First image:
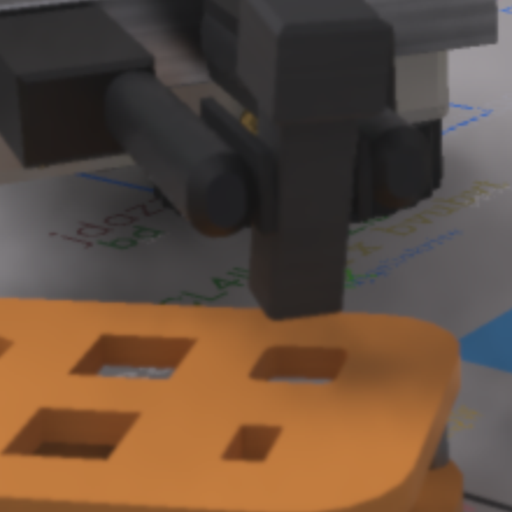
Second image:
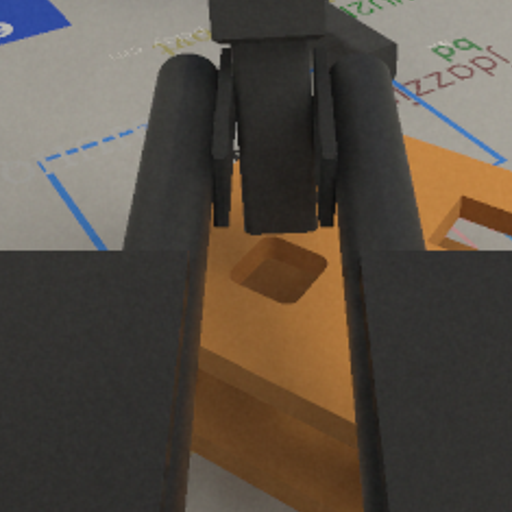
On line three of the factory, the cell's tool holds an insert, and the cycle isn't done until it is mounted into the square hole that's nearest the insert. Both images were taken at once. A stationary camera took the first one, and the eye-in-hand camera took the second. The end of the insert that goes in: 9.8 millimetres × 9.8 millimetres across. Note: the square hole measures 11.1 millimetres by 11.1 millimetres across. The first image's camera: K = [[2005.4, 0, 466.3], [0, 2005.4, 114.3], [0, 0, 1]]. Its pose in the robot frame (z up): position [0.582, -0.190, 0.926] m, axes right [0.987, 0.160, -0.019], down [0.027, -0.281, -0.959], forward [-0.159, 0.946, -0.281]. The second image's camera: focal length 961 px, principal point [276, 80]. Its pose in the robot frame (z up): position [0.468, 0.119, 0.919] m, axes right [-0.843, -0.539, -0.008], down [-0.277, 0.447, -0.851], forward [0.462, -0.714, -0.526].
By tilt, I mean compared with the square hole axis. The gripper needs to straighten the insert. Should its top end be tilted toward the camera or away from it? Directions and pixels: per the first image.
away
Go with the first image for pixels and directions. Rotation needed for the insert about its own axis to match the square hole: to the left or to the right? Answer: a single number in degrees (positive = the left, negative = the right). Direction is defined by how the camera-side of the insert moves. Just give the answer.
33
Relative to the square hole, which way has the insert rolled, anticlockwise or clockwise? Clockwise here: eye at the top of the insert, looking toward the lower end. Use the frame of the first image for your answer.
anticlockwise
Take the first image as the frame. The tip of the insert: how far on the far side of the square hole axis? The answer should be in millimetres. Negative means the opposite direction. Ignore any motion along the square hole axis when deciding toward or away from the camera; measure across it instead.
-1
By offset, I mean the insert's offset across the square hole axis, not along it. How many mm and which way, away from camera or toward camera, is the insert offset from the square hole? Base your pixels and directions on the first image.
1 mm toward the camera.
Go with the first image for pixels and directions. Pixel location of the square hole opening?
[299, 364]
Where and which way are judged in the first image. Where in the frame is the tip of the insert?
[295, 297]
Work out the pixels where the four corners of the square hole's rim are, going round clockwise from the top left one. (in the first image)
[267, 344], [352, 348], [333, 384], [244, 380]
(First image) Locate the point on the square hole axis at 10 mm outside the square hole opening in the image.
[296, 289]
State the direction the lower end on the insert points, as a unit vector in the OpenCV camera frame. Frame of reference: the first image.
[-0.10, 0.90, 0.42]
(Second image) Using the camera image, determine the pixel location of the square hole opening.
[279, 268]
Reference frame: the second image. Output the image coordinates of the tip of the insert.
[281, 215]
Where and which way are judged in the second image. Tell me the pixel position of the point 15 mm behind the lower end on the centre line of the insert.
[275, 114]
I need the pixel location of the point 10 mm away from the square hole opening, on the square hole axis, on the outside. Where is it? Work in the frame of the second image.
[278, 213]
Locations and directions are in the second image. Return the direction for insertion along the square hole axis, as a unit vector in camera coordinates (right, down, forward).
[0.01, 0.85, 0.53]
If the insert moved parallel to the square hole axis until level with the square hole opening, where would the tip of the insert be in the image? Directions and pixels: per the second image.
[281, 266]
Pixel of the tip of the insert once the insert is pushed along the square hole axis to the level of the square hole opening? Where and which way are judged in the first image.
[298, 366]
